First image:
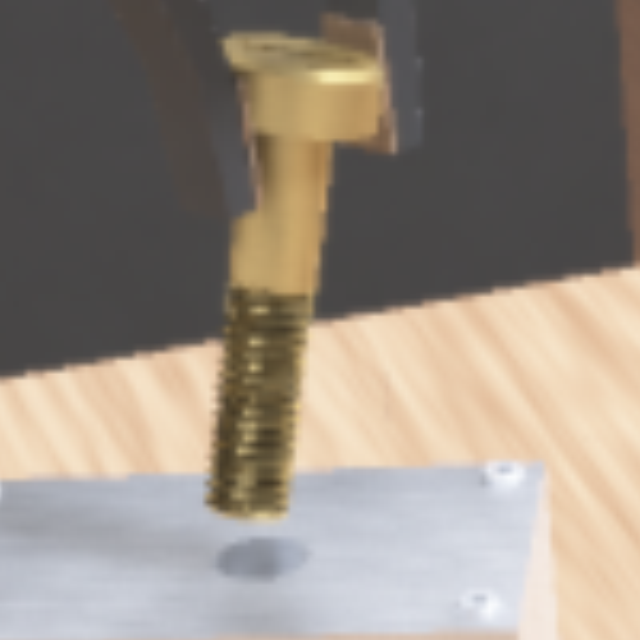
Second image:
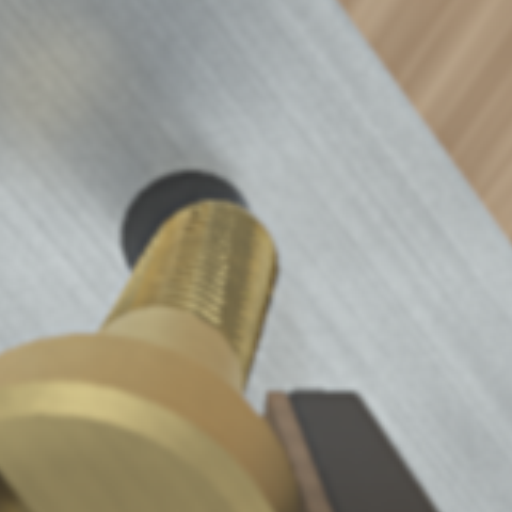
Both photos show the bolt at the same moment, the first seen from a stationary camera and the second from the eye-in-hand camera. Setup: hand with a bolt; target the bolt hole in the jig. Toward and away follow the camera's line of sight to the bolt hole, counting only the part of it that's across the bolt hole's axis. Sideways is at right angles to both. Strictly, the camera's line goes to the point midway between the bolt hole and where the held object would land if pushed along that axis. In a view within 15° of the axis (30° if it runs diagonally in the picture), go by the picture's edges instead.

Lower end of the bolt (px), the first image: [246, 509]
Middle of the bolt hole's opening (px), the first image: [261, 558]
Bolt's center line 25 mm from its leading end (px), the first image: [266, 329]
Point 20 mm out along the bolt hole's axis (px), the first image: [246, 423]
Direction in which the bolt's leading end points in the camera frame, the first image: [-0.15, 0.91, 0.40]
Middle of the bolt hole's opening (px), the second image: [187, 235]
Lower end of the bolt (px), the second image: [215, 262]
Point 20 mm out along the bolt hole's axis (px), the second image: [216, 307]
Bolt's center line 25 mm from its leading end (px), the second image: [174, 354]
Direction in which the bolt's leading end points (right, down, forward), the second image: [0.28, -0.38, 0.88]
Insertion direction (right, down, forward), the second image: [0.02, -0.42, 0.91]
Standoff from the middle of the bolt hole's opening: 7.8 mm
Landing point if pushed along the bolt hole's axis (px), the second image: [203, 236]
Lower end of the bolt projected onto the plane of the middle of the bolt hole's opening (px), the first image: [252, 562]
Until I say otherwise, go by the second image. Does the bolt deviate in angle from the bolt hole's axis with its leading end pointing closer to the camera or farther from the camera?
Farther
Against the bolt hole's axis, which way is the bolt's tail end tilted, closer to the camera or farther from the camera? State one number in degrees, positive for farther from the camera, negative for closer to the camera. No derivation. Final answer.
-8
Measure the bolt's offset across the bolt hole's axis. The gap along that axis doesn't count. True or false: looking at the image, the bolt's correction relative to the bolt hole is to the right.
False
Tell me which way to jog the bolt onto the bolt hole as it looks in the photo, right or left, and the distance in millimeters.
Left, 1.5 millimeters
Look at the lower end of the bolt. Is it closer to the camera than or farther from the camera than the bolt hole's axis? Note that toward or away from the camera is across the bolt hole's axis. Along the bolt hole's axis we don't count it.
Farther
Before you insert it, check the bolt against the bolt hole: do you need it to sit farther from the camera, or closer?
Closer
